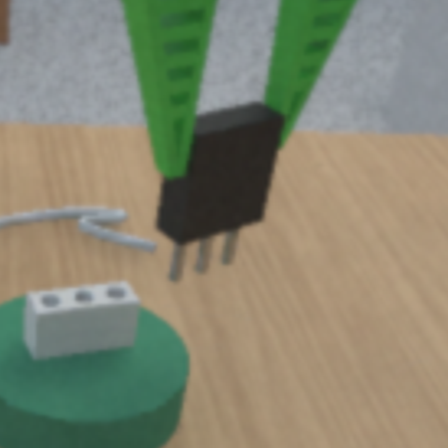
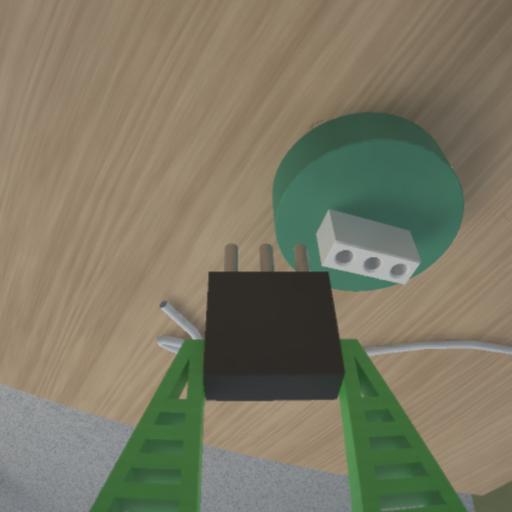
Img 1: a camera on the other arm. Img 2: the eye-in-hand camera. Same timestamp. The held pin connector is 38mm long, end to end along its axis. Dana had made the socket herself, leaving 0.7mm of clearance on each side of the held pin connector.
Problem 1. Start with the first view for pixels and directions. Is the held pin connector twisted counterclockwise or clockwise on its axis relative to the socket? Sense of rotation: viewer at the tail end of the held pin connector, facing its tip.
counterclockwise
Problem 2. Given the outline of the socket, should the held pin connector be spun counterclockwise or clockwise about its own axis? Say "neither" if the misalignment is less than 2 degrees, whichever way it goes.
clockwise
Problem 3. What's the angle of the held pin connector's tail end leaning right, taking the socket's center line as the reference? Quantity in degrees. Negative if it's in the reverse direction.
0.1
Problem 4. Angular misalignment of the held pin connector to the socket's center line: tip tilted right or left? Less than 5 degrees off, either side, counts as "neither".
neither
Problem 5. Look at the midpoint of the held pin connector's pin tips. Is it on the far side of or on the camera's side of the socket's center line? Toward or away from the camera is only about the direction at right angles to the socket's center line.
far side
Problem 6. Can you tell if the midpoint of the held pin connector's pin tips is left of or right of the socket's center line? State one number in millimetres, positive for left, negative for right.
-26
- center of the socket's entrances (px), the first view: (83, 296)
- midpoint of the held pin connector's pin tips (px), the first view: (201, 270)
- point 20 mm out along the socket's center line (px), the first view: (90, 218)
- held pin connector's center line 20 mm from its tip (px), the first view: (215, 193)
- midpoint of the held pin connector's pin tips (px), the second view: (266, 248)
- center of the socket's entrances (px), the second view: (372, 264)
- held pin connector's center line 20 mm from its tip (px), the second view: (269, 314)
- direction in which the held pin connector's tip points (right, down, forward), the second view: [0.00, -0.70, 0.71]
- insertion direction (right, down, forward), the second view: [0.00, -0.70, 0.71]
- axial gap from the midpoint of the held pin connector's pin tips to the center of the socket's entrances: 4 mm
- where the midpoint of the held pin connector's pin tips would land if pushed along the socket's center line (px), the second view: (265, 238)
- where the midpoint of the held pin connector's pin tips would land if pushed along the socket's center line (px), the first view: (198, 283)
